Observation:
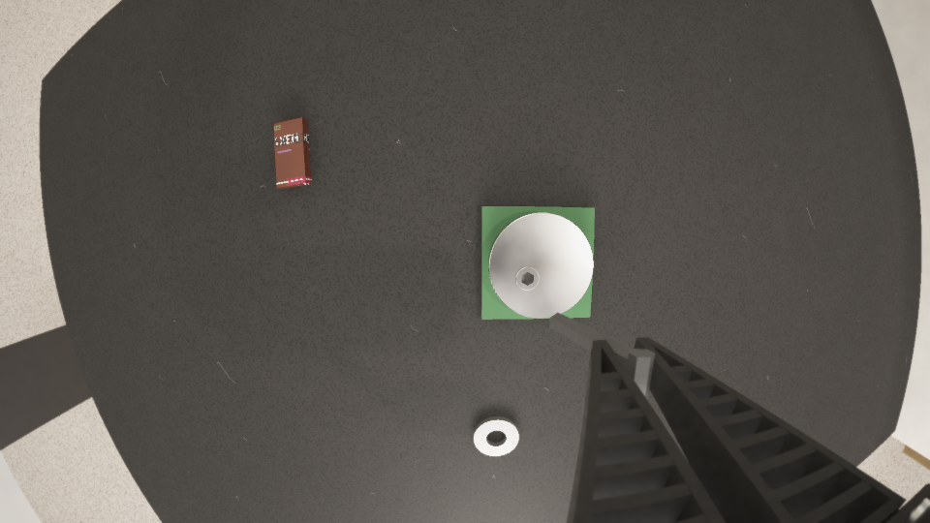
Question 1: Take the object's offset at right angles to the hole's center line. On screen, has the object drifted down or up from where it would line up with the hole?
Down
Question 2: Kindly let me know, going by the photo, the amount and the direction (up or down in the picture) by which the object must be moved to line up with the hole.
Up, 3 mm
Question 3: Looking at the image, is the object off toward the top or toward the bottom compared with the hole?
It's off toward the bottom of the image.
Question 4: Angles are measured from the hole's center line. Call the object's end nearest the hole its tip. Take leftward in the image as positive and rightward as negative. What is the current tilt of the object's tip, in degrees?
16°
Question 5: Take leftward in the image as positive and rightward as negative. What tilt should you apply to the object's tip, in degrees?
-16°
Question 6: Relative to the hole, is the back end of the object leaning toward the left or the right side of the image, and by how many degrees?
Toward the right side, 16 degrees
